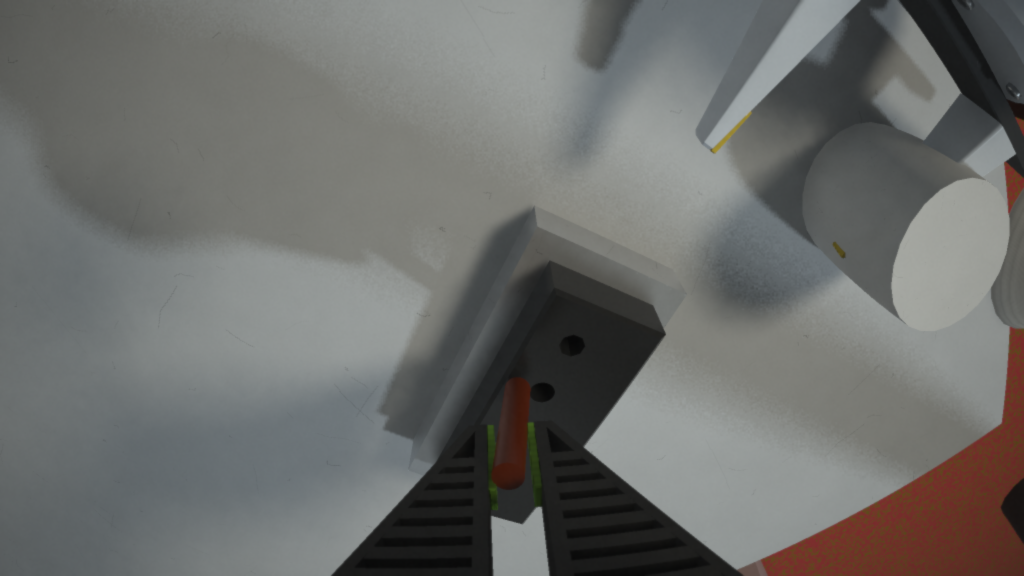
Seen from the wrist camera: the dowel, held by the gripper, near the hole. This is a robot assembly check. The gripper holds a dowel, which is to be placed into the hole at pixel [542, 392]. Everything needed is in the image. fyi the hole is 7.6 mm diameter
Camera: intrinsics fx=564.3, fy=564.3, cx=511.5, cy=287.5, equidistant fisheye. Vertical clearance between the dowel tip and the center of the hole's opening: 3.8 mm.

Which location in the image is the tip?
(517, 388)
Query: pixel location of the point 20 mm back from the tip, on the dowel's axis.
(514, 422)
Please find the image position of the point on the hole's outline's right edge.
(554, 391)
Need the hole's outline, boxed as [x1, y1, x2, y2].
[529, 382, 554, 402]
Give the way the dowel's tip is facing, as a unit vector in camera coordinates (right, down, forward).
[0.06, -0.27, 0.96]
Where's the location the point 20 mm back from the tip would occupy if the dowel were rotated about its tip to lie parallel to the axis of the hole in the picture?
(519, 436)
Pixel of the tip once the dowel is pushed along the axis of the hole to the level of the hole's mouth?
(517, 380)
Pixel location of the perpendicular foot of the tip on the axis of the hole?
(542, 400)
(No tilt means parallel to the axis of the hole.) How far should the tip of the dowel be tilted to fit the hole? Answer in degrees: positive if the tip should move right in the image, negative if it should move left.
-3.1°
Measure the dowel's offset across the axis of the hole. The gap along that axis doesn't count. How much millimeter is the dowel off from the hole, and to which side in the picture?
7.1 mm to the left
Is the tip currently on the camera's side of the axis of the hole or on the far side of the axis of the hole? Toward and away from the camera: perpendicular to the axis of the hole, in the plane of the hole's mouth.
camera's side
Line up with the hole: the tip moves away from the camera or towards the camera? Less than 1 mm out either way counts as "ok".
away
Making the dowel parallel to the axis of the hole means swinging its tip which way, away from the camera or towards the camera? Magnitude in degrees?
13.4° towards
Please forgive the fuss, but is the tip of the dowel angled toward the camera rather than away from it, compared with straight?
No
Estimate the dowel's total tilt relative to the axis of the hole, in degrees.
13.7
